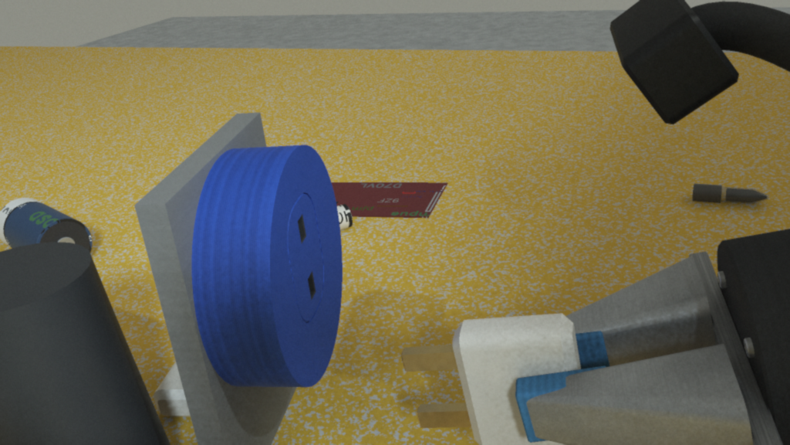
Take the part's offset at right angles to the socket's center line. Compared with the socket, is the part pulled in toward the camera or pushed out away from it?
Pulled in
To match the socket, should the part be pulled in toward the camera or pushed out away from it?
Pushed out
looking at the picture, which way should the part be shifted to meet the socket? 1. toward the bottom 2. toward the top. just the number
2
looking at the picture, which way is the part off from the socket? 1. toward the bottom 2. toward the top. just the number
1
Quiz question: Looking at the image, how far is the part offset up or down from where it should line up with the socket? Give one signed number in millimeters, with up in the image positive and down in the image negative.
-42.8 mm
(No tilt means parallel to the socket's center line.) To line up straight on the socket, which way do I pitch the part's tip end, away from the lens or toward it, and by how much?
Toward the lens, 7°
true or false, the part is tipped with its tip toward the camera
false
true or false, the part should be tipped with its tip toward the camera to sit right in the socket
true
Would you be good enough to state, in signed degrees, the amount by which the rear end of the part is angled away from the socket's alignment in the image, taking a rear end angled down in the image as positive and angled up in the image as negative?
-3°
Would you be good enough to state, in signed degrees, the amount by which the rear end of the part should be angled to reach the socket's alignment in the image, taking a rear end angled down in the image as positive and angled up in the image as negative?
+3°
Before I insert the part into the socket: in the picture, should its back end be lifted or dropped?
Dropped
